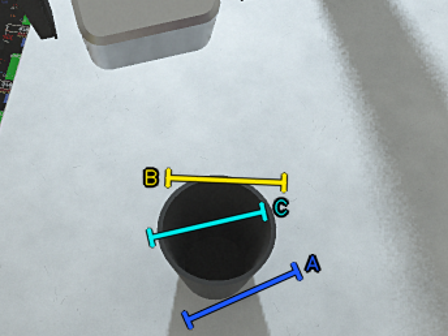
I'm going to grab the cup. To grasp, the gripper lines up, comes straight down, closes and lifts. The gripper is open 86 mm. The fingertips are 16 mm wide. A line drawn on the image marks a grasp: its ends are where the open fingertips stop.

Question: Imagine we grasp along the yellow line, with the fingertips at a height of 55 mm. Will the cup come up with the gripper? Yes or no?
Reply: No
